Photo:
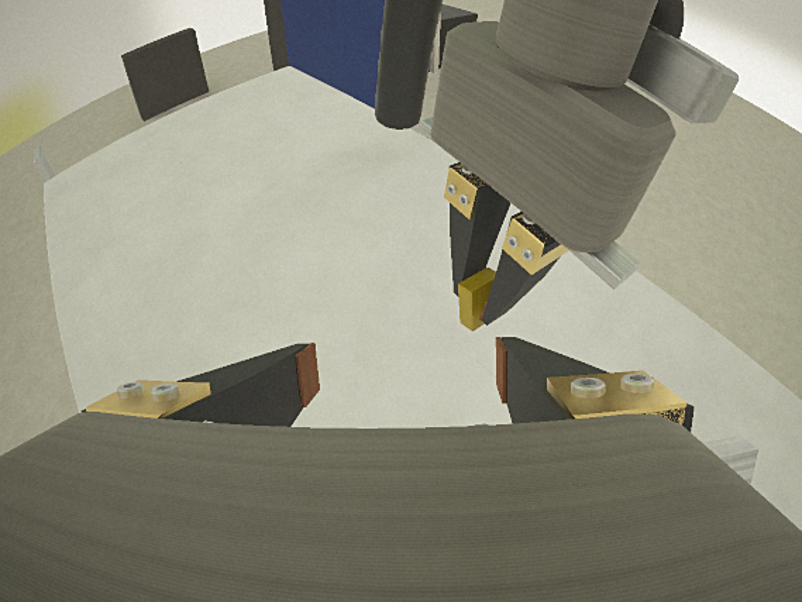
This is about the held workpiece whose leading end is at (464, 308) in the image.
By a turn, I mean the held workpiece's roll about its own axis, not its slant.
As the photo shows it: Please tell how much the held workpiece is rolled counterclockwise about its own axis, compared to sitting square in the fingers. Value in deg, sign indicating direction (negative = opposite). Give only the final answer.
19
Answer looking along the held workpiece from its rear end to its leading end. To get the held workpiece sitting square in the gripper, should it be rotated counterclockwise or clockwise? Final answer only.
counterclockwise
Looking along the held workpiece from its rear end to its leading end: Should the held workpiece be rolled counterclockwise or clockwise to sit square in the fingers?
counterclockwise
